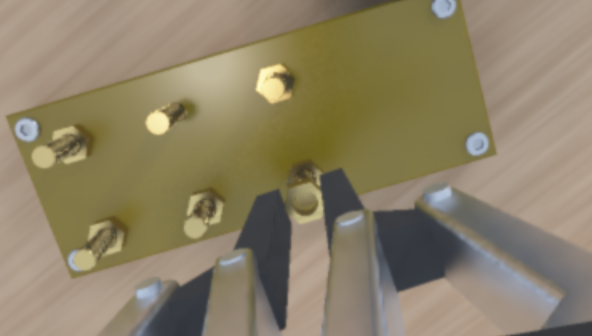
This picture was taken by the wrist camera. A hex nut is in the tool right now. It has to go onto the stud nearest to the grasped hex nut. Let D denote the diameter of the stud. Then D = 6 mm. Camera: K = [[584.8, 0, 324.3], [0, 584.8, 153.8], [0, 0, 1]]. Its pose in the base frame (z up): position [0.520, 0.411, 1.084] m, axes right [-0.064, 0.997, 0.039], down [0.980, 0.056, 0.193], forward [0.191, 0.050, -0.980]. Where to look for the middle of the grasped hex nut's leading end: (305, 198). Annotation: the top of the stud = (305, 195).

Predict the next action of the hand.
It's lined up and straight, so push it straight on.
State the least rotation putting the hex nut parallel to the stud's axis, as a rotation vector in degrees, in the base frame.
[0, 0, 0]
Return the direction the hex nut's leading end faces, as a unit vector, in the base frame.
[0.00, 0.00, -1.00]
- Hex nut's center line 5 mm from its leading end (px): (305, 203)
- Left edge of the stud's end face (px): (294, 195)
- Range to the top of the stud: 15.2 cm
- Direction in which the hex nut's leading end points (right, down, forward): [-0.04, -0.19, 0.98]
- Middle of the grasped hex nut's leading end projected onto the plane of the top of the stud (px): (305, 195)
